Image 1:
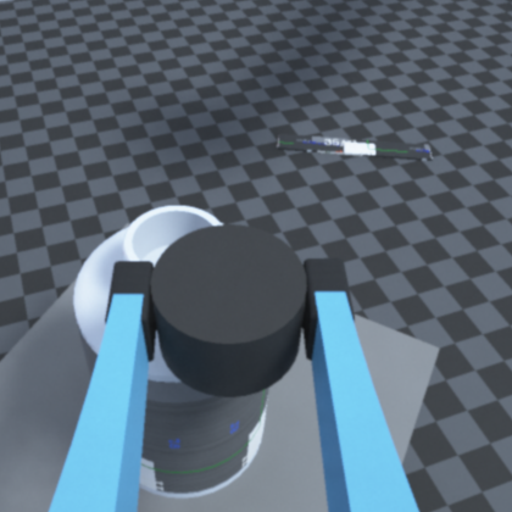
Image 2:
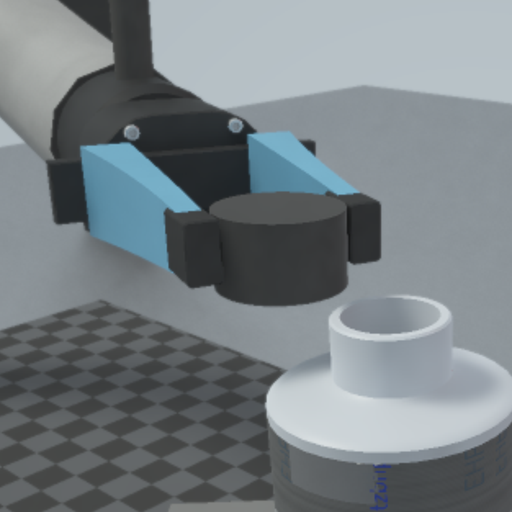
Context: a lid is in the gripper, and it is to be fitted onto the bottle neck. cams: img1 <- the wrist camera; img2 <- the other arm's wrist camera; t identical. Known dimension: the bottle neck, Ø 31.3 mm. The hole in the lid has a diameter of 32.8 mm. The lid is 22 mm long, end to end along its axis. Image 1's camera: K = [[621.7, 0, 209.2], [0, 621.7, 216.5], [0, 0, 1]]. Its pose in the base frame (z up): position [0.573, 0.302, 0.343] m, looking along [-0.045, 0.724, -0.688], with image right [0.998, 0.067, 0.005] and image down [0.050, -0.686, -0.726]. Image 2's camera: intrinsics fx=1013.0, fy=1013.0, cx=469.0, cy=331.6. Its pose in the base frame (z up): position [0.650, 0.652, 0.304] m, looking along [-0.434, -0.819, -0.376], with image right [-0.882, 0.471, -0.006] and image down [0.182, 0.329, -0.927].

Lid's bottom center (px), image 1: [229, 334]
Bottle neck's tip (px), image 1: [175, 239]
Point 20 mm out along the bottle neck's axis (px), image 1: [172, 188]
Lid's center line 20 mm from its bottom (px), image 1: [228, 283]
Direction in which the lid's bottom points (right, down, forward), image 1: [0.03, 0.72, 0.69]
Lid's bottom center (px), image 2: [282, 285]
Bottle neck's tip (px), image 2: [390, 315]
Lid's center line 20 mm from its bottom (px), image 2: [278, 213]
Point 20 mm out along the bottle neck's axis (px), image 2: [387, 239]
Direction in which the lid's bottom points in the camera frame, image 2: [-0.02, 0.93, 0.36]
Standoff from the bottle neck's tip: 0.8 mm
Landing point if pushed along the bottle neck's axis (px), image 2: [282, 287]
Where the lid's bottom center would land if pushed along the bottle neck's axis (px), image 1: [229, 336]

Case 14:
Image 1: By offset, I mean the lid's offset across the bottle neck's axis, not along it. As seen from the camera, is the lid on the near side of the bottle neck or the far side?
near

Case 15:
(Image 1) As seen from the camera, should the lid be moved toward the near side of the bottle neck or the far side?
far

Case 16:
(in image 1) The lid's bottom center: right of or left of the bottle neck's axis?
Right

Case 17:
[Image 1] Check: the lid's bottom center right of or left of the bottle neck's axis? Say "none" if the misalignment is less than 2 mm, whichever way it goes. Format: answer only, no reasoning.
Right

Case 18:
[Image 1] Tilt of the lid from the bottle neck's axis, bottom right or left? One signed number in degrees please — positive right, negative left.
2

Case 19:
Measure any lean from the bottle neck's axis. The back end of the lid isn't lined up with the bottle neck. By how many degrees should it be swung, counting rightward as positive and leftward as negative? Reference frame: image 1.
+2°
